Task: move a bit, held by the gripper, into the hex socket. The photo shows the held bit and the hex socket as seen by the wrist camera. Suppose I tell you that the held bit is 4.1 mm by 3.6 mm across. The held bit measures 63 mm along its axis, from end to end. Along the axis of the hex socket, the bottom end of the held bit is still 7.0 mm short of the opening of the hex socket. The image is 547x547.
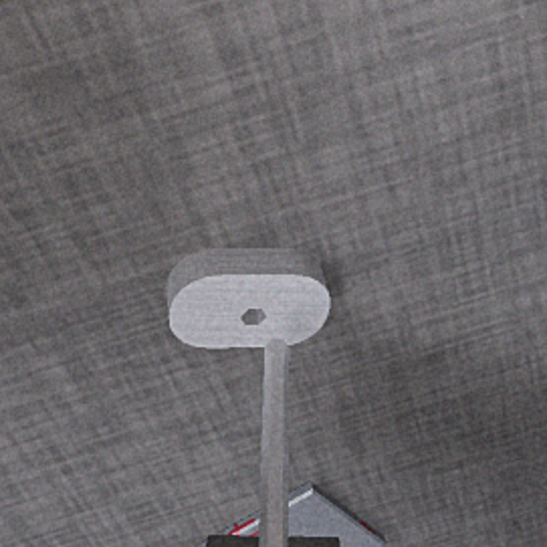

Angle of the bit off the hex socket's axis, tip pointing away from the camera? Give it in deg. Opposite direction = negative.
7
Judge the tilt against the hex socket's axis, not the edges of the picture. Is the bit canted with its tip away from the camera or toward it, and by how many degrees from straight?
Tip away from the camera, 7°
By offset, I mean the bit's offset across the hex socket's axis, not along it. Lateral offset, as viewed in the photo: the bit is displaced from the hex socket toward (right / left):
Right
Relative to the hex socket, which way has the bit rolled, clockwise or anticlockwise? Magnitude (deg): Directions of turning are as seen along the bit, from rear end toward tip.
Hard to tell from this view: probably between 13° clockwise and 16° anticlockwise. A closer look or another angle would help.
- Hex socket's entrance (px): (253, 317)
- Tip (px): (277, 345)
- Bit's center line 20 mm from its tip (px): (275, 437)
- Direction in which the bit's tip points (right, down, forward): [0.00, -0.51, 0.86]
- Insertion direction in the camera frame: [-0.17, -0.59, 0.79]
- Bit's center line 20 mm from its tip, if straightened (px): (297, 444)
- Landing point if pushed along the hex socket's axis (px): (270, 315)
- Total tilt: 11°
